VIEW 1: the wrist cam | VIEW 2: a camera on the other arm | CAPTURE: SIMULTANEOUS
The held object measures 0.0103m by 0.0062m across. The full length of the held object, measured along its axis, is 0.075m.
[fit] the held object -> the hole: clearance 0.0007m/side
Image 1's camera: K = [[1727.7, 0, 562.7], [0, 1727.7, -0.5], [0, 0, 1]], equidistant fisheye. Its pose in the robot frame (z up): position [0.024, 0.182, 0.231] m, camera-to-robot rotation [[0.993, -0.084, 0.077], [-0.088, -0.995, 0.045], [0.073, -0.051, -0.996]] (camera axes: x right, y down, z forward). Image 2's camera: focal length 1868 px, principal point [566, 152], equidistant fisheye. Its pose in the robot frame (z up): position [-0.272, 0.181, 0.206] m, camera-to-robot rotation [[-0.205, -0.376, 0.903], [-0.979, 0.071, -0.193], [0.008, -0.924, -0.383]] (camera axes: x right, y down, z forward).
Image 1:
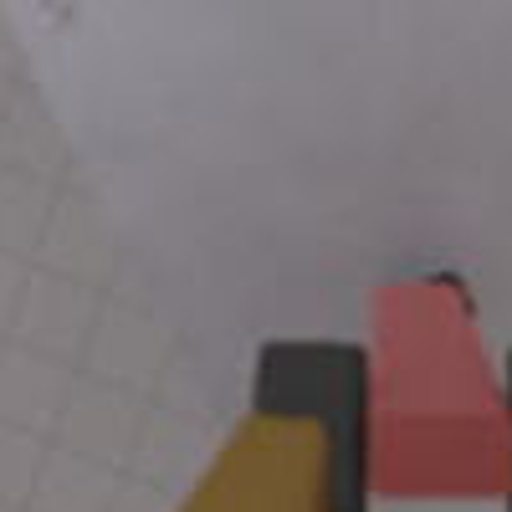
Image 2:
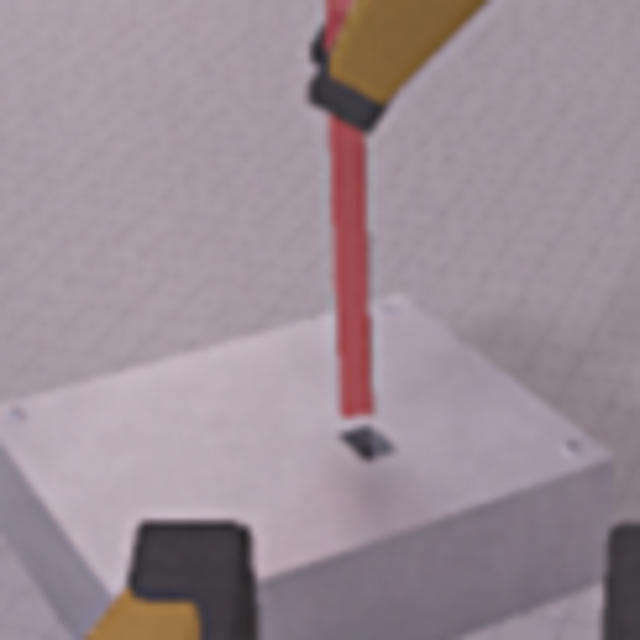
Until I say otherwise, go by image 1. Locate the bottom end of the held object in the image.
[416, 312]
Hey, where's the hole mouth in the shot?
[425, 315]
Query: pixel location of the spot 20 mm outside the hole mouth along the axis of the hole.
[424, 340]
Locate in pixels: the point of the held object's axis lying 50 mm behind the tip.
[431, 392]
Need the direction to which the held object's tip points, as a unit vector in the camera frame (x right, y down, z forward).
[-0.11, 0.04, 0.99]
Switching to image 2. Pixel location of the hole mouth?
[367, 442]
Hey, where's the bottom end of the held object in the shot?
[356, 404]
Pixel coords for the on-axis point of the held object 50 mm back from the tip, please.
[347, 143]
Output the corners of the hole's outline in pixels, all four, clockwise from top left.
[334, 434], [369, 423], [401, 450], [364, 462]
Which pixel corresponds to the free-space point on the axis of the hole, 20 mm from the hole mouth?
[362, 346]
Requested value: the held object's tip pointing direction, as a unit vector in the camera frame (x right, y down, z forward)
[-0.01, 0.94, 0.35]
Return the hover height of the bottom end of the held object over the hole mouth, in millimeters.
8.7 mm
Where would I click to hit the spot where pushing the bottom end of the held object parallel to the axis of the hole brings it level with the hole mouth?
[359, 445]
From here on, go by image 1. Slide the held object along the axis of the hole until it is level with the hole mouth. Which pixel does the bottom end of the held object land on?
[417, 302]
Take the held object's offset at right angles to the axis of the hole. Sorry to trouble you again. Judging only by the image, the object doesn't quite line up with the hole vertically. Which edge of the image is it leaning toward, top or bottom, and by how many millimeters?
Top, 1.5 mm
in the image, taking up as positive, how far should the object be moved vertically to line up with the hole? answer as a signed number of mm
-1.5 mm
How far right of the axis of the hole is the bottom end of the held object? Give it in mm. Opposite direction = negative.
-0.9
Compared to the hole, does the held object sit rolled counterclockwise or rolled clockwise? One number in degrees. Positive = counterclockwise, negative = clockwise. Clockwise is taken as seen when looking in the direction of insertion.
-28
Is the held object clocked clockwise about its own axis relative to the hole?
Yes
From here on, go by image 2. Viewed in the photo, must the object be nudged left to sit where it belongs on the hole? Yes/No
No
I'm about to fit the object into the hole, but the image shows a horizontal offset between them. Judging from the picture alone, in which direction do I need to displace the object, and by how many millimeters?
Right, 1.5 mm.
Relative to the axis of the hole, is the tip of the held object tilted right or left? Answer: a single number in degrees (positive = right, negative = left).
0
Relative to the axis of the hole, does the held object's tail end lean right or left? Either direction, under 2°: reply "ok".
ok
